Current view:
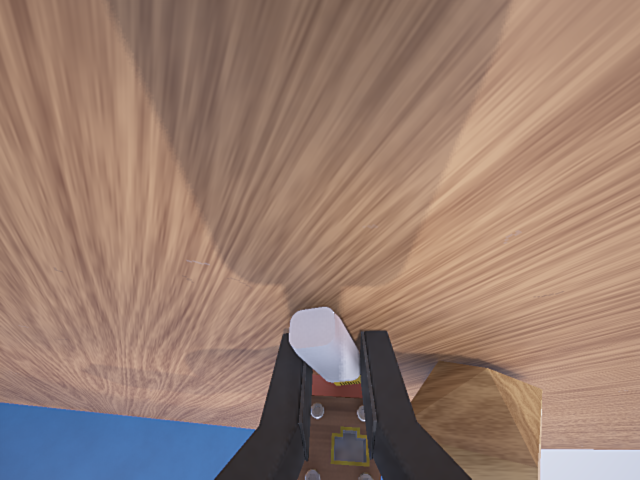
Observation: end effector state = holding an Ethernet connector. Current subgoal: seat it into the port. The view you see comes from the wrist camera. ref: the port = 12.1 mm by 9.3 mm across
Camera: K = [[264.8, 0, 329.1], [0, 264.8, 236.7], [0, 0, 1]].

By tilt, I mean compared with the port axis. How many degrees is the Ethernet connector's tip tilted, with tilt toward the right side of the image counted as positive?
14.1°
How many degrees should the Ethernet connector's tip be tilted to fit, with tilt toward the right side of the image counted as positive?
-14.1°
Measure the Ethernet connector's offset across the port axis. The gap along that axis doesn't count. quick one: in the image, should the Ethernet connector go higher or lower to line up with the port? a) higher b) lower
b
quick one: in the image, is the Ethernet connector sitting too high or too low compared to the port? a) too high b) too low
a
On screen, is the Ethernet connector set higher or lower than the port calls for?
higher
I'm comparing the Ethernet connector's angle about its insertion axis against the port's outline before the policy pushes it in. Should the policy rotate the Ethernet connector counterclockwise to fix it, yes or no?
No.
